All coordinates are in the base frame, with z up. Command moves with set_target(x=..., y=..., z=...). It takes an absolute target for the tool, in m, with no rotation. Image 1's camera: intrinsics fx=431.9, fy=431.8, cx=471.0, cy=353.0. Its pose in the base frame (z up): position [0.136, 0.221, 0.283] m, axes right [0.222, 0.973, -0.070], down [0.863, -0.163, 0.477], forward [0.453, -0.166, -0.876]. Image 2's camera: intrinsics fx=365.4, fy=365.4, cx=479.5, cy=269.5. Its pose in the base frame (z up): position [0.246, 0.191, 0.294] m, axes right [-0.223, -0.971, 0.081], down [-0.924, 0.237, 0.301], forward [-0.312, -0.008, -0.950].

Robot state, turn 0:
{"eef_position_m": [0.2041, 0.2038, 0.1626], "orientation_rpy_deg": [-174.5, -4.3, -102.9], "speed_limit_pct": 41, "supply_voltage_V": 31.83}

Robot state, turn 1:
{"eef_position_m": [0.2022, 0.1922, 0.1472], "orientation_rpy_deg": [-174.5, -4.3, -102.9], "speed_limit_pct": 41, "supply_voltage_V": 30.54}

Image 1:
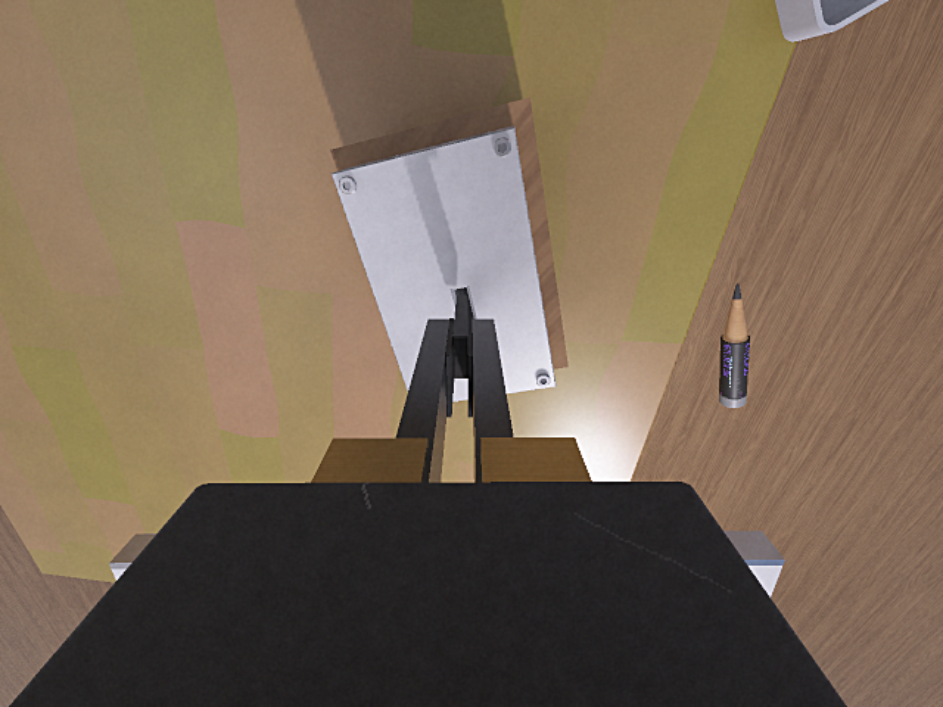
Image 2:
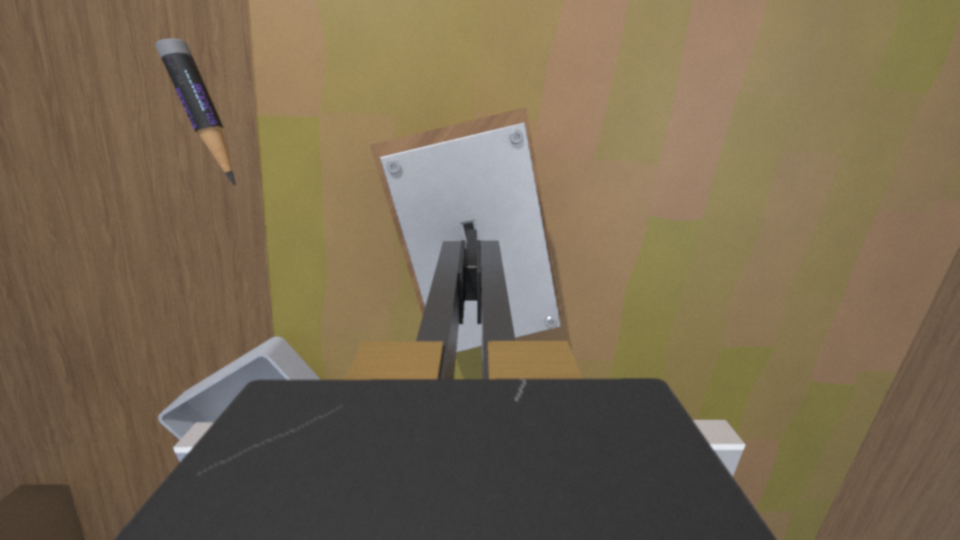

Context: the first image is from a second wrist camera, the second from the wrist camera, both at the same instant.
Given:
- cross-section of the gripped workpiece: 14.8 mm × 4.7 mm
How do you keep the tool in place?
set_target(x=0.2022, y=0.1922, z=0.1472)
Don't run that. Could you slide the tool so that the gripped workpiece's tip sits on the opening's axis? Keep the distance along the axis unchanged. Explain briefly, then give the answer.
Now at [0.2022, 0.1922, 0.1472]
Move by [0.0008, -0.0002, 0.0000]
x: 0.2022 + 0.0008 = 0.2030
y: 0.1922 - 0.0002 = 0.1920
z: 0.1472 + 0.0000 = 0.1472
So: set_target(x=0.2030, y=0.1920, z=0.1472)
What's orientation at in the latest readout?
[-174.5, -4.3, -102.9]
